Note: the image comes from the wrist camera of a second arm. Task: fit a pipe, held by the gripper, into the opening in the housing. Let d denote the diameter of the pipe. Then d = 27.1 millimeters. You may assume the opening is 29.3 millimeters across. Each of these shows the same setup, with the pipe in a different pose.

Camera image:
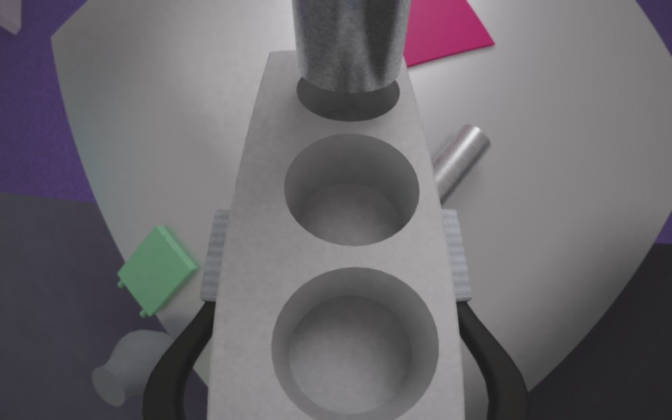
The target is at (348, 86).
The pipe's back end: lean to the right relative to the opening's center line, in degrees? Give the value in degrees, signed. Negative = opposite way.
0
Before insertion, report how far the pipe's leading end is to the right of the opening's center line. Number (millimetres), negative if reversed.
0.0
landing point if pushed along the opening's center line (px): (348, 86)
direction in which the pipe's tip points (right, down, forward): [0.00, 0.50, 0.87]

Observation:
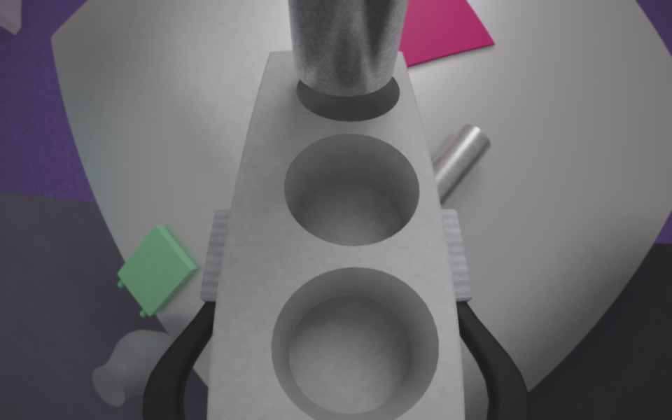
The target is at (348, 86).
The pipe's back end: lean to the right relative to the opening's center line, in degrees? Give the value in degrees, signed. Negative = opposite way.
2
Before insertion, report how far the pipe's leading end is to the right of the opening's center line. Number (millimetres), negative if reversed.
-1.3
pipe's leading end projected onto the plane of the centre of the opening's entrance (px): (343, 83)
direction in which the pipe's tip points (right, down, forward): [-0.02, 0.40, 0.92]

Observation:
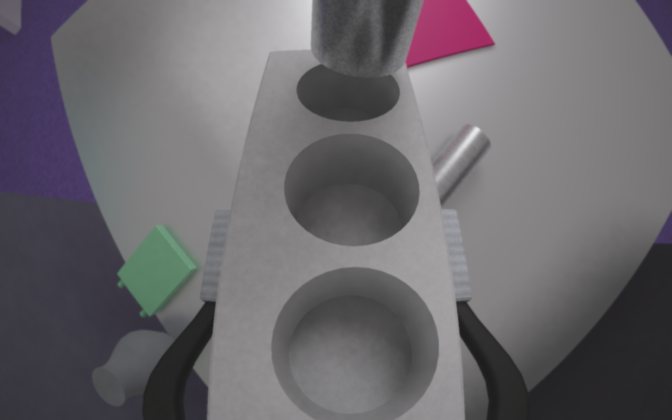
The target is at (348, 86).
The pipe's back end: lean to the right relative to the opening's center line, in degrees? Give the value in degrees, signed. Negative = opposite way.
5
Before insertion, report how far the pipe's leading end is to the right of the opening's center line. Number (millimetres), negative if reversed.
2.5
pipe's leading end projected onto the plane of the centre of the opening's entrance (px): (357, 72)
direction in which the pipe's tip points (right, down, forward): [-0.08, 0.43, 0.90]

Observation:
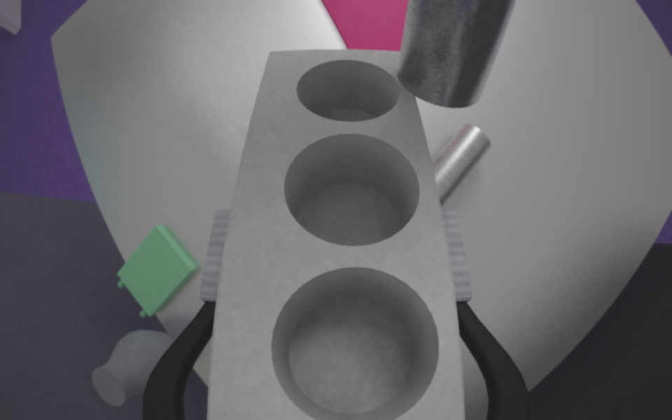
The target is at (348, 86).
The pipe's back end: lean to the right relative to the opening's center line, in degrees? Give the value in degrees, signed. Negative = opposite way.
0
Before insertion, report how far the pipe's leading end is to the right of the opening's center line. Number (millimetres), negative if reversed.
26.2
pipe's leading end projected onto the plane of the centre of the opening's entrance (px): (440, 79)
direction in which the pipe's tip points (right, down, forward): [0.00, 0.50, 0.87]

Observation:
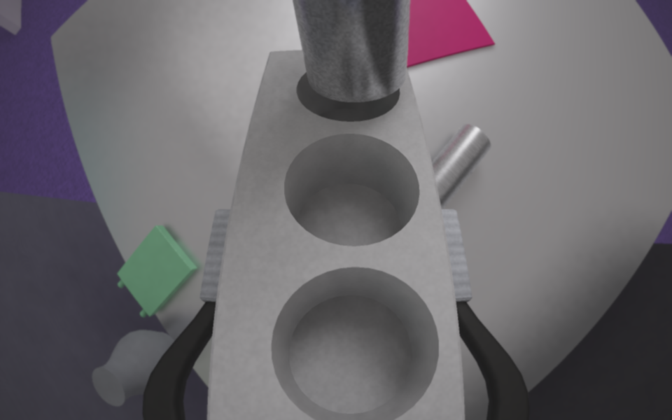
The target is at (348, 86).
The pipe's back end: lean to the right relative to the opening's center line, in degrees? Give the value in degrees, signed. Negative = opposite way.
-5
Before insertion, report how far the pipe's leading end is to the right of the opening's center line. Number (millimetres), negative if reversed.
2.1
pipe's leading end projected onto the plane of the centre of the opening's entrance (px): (355, 84)
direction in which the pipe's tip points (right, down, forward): [0.09, 0.50, 0.86]

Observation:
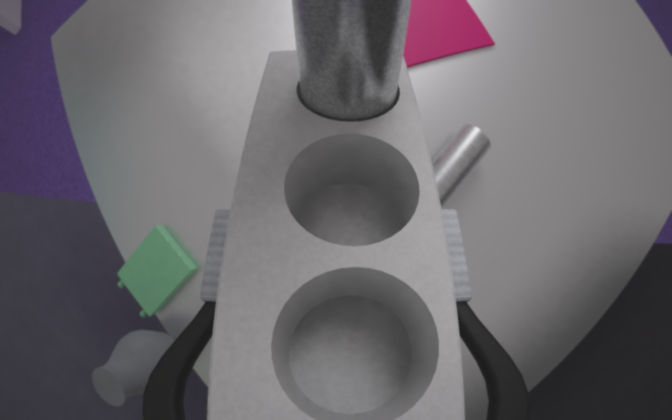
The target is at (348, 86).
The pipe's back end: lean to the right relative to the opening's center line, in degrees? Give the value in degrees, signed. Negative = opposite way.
0
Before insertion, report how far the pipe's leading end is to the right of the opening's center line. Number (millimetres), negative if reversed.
0.1
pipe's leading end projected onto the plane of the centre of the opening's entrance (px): (348, 87)
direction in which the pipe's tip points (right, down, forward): [0.00, 0.50, 0.87]

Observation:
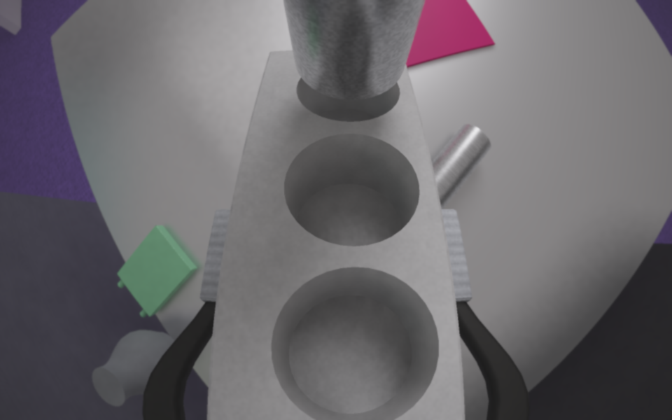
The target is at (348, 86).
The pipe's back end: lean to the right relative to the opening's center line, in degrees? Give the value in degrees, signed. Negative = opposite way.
1
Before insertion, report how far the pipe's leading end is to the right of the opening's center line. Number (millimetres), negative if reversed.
0.2
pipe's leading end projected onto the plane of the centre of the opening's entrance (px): (348, 95)
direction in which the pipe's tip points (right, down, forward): [0.00, 0.19, 0.98]

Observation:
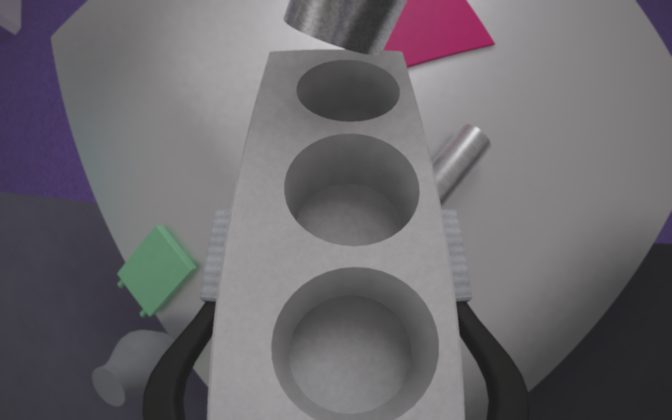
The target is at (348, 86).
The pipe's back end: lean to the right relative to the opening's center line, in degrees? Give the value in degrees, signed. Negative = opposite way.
20
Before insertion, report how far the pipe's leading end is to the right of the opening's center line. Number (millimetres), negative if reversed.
-4.2
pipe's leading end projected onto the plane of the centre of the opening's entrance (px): (333, 78)
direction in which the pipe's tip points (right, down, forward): [-0.35, 0.67, 0.66]
